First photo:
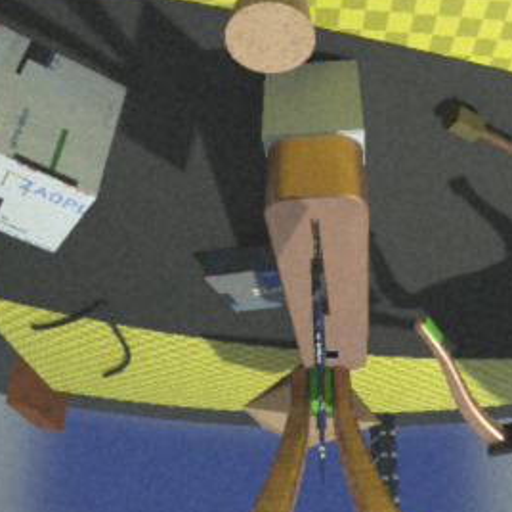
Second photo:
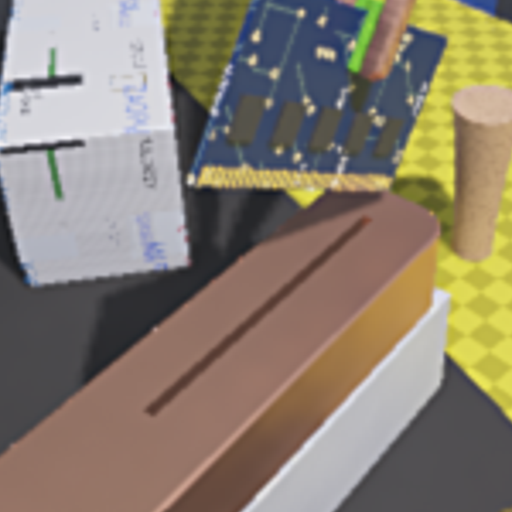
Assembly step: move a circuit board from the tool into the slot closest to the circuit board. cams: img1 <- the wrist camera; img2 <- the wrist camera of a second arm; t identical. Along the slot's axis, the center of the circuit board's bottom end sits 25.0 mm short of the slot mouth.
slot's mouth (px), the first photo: (321, 274)
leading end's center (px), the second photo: (302, 188)
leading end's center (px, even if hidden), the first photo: (318, 320)
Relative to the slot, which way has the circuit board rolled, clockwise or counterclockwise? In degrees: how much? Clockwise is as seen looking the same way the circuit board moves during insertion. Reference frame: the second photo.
clockwise, 3°
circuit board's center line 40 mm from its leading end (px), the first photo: (321, 398)
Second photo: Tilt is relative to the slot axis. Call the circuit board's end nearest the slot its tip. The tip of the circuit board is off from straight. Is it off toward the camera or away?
toward
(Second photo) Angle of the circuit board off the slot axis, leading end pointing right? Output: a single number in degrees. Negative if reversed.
-22
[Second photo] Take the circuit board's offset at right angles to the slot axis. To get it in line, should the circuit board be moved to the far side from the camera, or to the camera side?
To the camera side, 10.4 mm.
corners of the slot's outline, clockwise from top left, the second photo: (144, 408), (362, 216), (371, 220), (154, 415)
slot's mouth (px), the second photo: (270, 304)
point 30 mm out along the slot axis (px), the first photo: (322, 347)
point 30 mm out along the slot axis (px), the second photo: (265, 201)
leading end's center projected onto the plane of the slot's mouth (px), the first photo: (317, 257)
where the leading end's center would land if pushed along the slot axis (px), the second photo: (304, 271)
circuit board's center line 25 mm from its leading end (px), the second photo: (342, 81)
